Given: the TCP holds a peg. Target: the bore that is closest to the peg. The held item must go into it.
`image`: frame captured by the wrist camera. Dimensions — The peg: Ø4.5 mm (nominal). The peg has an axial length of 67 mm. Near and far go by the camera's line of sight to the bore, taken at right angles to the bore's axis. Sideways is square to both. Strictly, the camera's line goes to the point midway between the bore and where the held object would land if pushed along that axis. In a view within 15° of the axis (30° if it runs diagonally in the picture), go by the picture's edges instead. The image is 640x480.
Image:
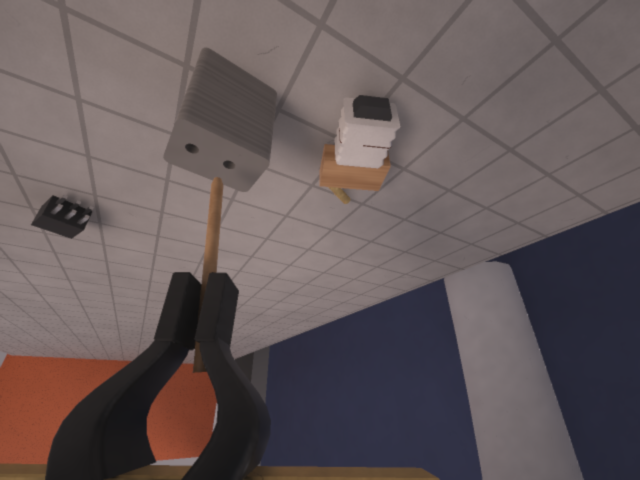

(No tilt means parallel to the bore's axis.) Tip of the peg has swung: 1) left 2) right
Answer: 1

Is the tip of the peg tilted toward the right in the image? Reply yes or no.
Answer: no

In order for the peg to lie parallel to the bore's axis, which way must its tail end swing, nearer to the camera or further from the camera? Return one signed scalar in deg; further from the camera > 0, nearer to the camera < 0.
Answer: -4

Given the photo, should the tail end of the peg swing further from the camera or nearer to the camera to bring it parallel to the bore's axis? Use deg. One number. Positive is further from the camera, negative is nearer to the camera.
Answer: -4

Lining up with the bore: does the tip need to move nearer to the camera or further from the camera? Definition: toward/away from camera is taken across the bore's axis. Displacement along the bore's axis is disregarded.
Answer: further

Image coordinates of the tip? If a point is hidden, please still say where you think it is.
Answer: [217, 179]

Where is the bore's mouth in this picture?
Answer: [229, 164]

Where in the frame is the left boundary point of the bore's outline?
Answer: [222, 163]

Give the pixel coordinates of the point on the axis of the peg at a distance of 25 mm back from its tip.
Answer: [212, 239]

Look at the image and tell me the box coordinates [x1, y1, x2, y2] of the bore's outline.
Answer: [222, 160, 235, 169]

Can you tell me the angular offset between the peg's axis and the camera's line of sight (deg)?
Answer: 56°

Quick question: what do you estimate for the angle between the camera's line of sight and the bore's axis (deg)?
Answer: 49°

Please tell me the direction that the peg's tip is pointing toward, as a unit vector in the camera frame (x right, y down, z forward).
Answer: [-0.06, -0.92, 0.39]

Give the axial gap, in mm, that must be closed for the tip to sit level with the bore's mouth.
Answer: 9.6 mm

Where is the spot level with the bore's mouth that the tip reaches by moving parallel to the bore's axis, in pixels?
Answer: [221, 160]

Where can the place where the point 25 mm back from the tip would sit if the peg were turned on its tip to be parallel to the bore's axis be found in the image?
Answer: [205, 235]
